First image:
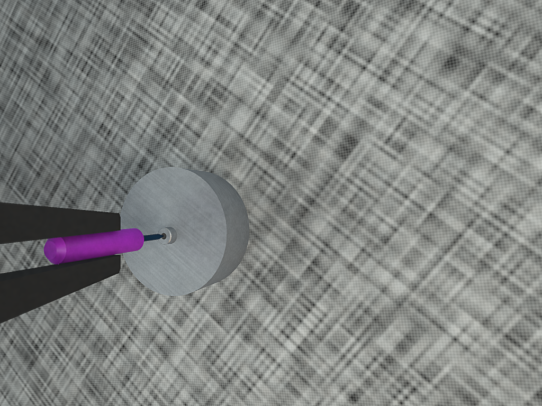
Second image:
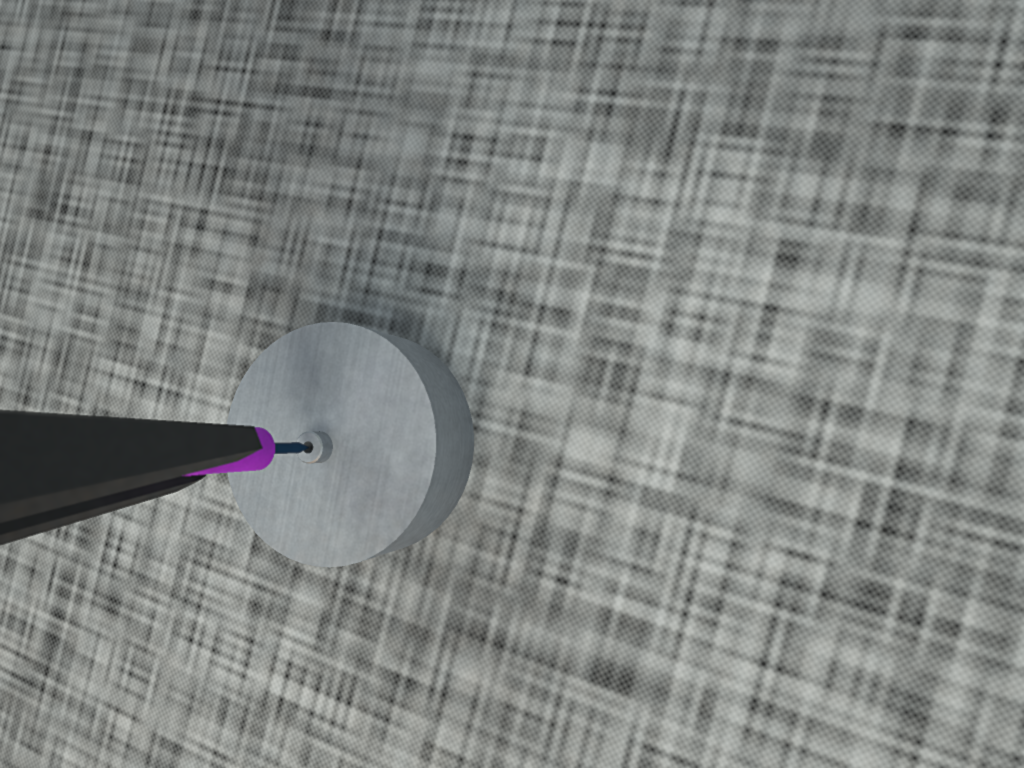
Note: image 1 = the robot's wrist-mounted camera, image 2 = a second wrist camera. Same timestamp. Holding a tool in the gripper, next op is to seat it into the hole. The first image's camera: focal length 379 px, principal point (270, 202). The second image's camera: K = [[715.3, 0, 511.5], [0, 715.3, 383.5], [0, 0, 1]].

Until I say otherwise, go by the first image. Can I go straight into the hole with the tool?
Yes. It's lined up and straight, so guide it straight in.
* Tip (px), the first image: (163, 235)
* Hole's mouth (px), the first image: (163, 236)
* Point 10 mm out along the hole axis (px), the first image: (150, 237)
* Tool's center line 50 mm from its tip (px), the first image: (79, 246)
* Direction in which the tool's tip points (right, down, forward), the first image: [0.36, 0.00, 0.93]
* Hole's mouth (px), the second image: (308, 447)
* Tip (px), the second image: (308, 447)
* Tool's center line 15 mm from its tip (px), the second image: (271, 448)
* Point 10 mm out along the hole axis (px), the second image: (284, 448)
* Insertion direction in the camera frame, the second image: [0.32, 0.07, 0.94]
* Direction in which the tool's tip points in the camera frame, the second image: [0.32, 0.07, 0.94]
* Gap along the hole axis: 0.02 cm
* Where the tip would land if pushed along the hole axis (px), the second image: (308, 447)
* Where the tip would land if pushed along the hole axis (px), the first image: (163, 235)
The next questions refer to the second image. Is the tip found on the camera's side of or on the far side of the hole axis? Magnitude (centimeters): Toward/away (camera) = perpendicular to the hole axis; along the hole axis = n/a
Camera's side, 0.02 cm
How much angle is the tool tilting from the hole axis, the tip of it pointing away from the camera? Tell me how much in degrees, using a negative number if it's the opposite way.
0.1
